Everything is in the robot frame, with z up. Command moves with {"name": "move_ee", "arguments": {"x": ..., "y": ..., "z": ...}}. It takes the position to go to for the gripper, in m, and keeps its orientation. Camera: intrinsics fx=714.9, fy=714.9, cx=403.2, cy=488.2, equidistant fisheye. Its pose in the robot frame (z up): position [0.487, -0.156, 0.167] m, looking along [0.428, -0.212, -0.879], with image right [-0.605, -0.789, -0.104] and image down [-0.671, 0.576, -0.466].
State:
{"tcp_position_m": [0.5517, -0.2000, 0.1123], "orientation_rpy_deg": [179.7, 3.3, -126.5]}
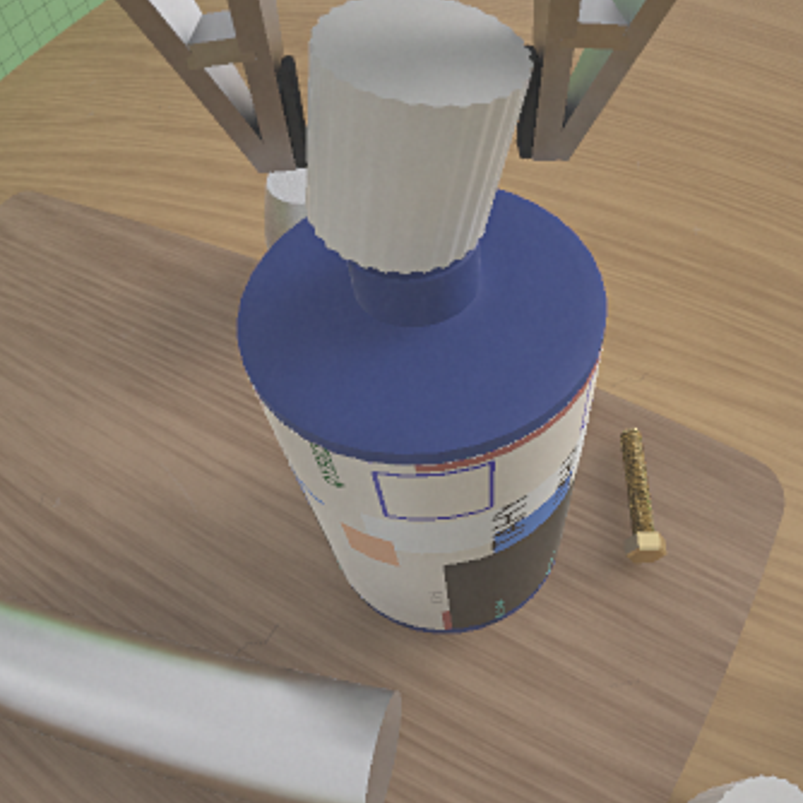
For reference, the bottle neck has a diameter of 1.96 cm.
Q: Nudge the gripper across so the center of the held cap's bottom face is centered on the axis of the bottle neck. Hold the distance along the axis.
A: {"name": "move_ee", "arguments": {"x": 0.5508, "y": -0.2011, "z": 0.1123}}
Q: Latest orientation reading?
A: [179.7, 3.3, -126.5]
